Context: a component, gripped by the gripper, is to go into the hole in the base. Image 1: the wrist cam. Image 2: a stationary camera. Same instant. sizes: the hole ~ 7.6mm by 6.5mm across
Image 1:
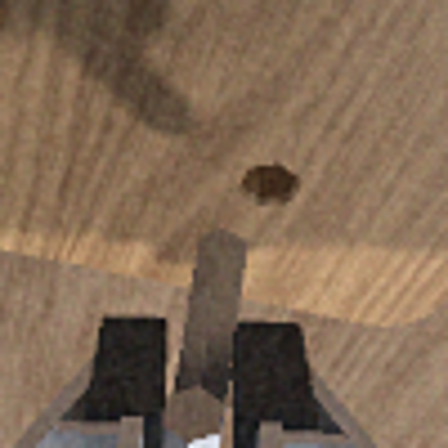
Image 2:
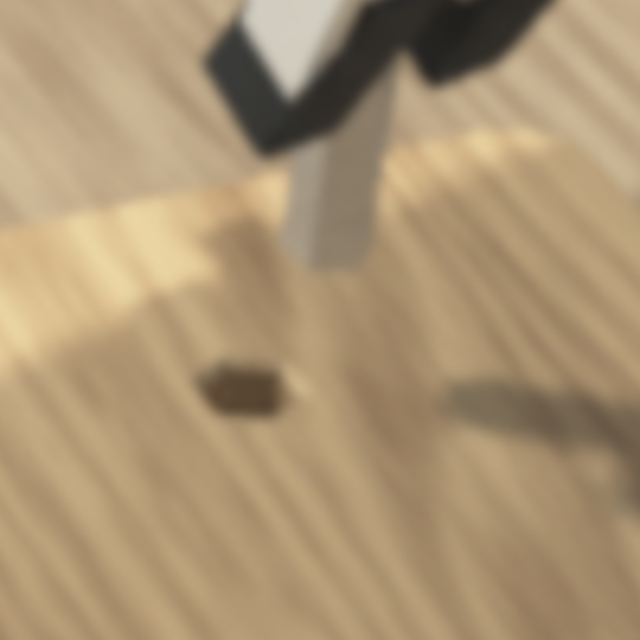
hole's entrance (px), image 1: (268, 185)
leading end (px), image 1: (223, 244)
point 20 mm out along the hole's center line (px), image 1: (266, 315)
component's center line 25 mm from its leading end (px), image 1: (196, 417)
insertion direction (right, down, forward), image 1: [0.07, -0.85, 0.52]
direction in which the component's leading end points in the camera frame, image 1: [0.16, -0.83, 0.53]
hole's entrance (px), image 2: (249, 387)
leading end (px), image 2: (324, 252)
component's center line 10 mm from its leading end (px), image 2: (341, 137)
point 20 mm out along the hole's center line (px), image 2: (257, 163)
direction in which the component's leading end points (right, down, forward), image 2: [-0.09, 0.84, 0.53]
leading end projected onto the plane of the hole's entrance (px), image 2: (319, 370)
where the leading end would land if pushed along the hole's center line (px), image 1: (226, 176)
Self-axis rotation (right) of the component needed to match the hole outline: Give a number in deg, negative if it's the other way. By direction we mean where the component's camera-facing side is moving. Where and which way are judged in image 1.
15
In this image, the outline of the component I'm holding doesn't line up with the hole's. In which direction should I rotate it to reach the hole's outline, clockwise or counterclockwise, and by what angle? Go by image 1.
Clockwise, 15°.
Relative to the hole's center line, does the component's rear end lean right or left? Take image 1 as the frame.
left
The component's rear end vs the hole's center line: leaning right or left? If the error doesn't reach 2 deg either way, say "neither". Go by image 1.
left
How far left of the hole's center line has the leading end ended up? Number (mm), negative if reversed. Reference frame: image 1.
5.5
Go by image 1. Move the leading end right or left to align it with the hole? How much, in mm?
right, 5.5 mm
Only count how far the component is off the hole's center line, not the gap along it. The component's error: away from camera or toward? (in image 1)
Toward the camera.
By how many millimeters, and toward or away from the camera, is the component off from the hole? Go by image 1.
1.6 mm toward the camera.
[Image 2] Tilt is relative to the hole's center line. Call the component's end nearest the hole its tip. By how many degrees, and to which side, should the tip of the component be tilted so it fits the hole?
5° to the right
